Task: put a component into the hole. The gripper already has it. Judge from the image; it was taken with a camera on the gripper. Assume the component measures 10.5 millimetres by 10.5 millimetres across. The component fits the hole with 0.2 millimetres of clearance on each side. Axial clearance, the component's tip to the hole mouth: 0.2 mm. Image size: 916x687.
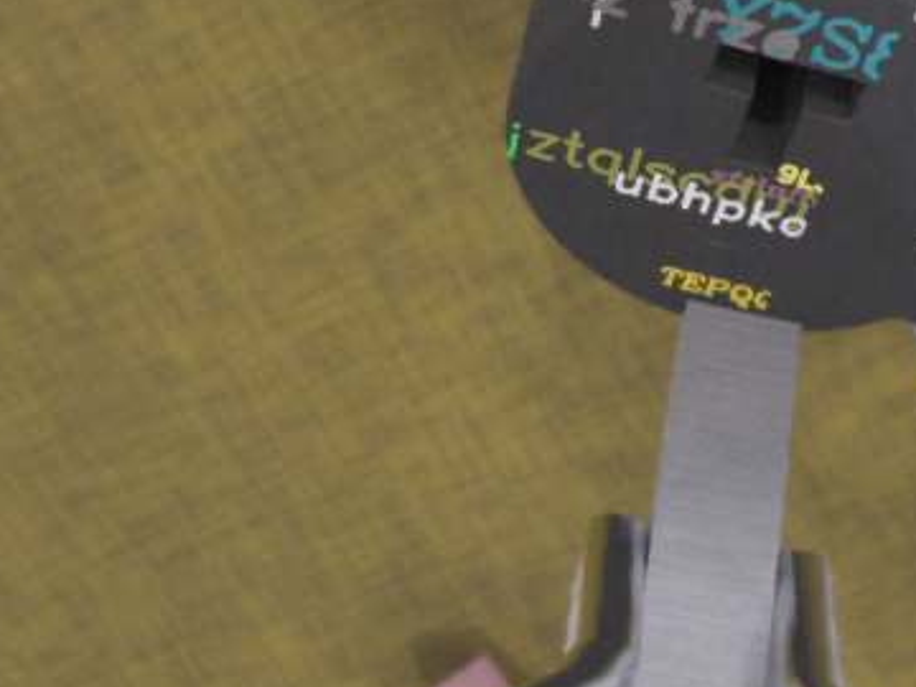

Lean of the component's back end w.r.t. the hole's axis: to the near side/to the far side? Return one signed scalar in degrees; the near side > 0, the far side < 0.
0

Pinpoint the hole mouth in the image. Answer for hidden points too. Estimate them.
[772, 118]

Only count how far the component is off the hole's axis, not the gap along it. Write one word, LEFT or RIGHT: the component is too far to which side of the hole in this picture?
LEFT

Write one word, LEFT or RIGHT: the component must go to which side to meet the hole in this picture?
RIGHT

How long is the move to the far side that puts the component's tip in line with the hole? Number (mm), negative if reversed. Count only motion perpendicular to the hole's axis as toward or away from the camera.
-29.3

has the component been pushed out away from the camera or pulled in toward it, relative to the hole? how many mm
pushed out away from the camera, 29.3 mm

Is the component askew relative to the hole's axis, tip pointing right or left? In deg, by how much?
0 degrees

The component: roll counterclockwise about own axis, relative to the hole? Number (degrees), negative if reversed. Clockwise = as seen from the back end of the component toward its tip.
2

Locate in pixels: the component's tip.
[731, 344]

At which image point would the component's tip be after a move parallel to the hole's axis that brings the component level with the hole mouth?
[732, 343]

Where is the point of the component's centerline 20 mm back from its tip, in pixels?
[707, 533]

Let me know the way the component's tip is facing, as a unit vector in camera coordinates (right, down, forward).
[0.12, -0.87, 0.47]

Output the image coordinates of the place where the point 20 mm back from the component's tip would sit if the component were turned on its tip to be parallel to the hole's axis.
[707, 533]
